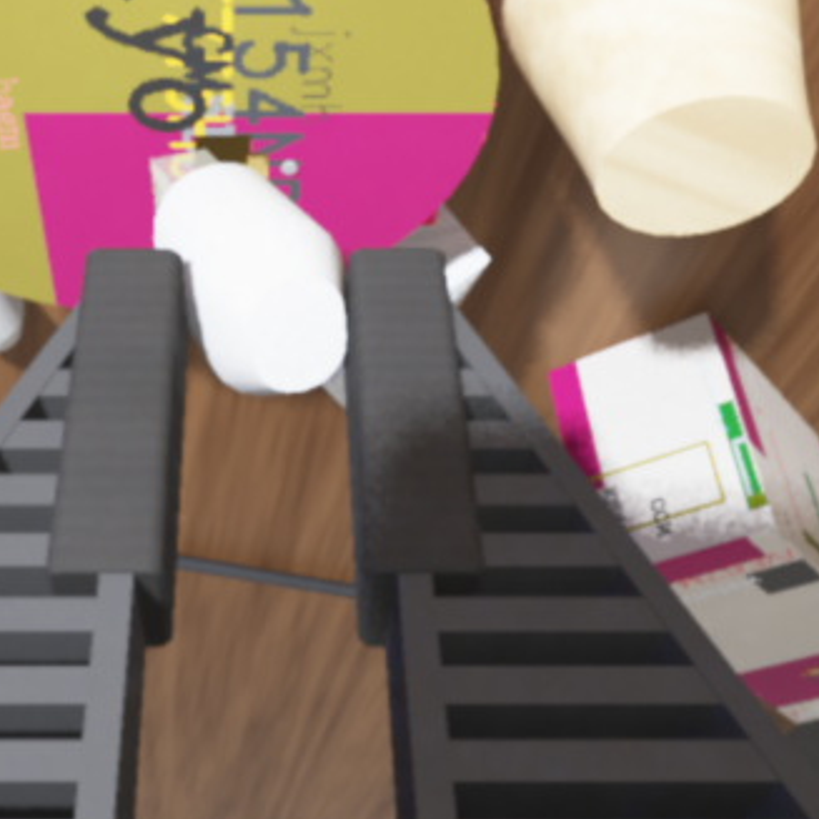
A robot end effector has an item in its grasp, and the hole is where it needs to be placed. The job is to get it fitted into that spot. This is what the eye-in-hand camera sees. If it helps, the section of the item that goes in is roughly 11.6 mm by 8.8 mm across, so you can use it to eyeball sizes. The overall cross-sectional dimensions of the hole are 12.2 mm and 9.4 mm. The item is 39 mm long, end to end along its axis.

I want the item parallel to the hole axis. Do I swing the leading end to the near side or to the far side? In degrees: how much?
32 deg to the near side

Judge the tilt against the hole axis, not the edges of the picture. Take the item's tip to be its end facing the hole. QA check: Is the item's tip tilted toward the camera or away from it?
The tip is tilted 32° away from the camera.

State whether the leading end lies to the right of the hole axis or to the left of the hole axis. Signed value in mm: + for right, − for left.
-4.9

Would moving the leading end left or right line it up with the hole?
Right

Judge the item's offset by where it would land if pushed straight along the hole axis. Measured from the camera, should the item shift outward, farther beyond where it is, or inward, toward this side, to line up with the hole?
Outward

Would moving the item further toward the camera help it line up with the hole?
No

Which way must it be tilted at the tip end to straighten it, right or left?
right

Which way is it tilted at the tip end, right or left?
left

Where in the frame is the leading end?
(182, 199)

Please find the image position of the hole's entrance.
(222, 166)

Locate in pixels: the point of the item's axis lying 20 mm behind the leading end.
(233, 258)

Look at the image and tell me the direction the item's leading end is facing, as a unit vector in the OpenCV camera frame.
[-0.33, -0.25, 0.91]

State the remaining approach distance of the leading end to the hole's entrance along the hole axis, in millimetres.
10.5 mm

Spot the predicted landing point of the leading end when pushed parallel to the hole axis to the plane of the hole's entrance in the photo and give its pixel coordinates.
(184, 135)

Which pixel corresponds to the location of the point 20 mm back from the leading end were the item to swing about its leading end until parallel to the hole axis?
(178, 342)
